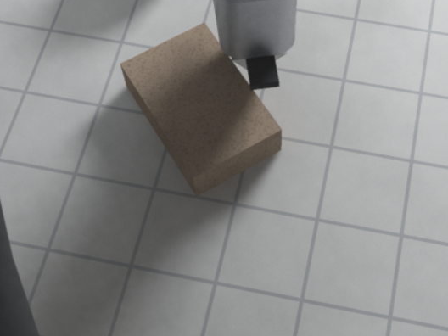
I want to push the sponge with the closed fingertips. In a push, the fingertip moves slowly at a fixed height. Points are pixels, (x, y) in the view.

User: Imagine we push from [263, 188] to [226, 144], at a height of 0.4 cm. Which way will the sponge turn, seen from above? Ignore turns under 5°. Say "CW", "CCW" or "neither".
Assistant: neither
